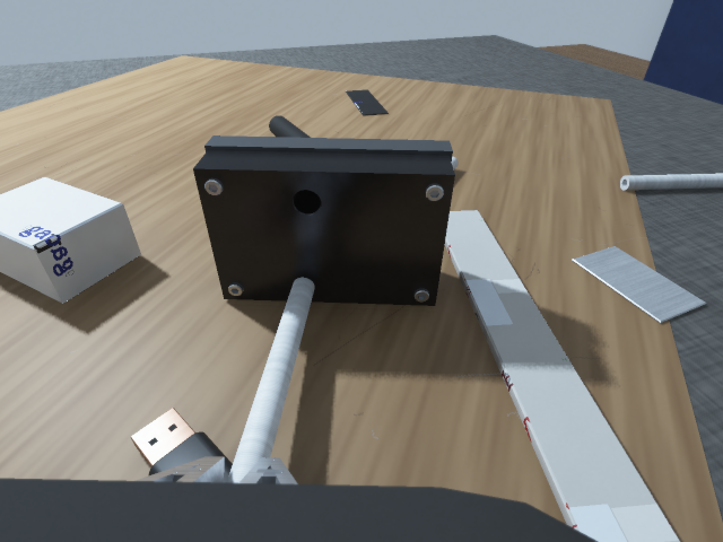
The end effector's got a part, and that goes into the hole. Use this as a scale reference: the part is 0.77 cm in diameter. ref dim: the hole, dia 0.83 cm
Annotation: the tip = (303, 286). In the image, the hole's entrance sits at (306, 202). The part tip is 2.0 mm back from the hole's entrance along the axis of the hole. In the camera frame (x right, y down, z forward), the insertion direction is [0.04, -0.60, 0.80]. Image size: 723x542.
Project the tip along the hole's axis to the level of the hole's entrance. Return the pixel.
(304, 282)
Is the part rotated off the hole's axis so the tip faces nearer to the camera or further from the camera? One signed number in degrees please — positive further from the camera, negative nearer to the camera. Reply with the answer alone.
2
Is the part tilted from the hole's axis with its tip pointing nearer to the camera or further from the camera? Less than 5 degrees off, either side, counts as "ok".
ok
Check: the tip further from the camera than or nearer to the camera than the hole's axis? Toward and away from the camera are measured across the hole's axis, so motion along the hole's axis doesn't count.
Further
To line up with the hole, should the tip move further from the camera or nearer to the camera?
Nearer
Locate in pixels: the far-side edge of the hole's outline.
(304, 214)
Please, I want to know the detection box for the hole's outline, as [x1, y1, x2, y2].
[293, 190, 320, 214]
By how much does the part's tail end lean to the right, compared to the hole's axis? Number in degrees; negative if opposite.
-3
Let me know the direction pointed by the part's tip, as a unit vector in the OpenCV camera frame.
[0.08, -0.56, 0.83]
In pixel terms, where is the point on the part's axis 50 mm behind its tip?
(269, 403)
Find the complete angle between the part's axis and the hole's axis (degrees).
4 degrees
